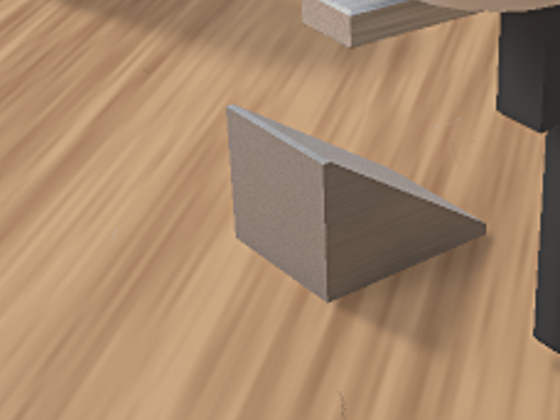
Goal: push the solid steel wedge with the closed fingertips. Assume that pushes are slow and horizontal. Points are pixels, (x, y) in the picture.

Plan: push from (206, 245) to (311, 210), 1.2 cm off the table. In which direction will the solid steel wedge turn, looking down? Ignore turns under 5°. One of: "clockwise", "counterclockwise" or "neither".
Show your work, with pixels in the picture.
In the picture, it goes mostly right.
The center of mass is at (338, 200).
The push's line passes through the center of mass.
Pushing right, through the center of mass, slides it with almost no turn.
Answer: neither
